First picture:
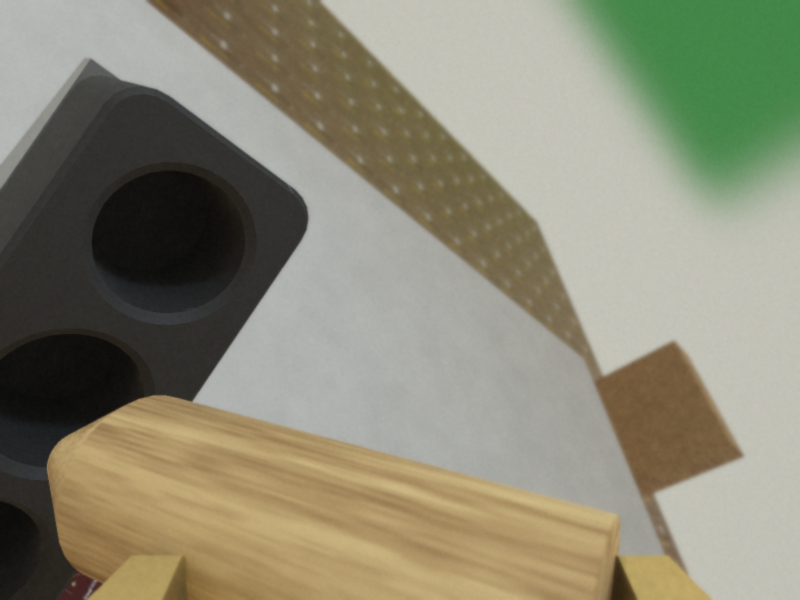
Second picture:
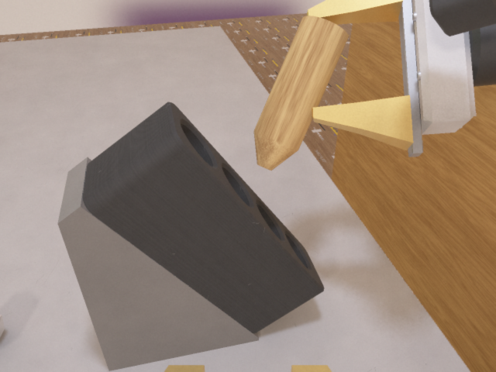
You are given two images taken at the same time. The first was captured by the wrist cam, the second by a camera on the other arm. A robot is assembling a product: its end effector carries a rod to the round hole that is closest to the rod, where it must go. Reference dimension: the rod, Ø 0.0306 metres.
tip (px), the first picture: [73, 459]
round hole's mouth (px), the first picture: [66, 406]
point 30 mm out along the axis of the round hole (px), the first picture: [80, 488]
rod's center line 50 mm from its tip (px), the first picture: [293, 539]
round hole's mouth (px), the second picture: [237, 185]
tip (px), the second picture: [264, 167]
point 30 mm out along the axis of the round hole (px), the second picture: [276, 158]
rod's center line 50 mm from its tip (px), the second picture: [296, 93]
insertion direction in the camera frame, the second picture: [-0.81, 0.56, 0.18]
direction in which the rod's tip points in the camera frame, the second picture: [-0.40, 0.91, 0.09]
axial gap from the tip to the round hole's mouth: 20.5 mm
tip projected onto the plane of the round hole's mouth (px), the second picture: [238, 185]
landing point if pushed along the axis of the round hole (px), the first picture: [64, 407]

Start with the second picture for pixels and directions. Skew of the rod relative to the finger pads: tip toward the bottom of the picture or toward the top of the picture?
down

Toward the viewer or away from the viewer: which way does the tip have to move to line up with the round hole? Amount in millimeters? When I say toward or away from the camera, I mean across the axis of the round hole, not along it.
away, 0.1 mm

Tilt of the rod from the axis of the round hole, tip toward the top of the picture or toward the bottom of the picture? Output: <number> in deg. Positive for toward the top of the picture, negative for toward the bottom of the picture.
-31.4
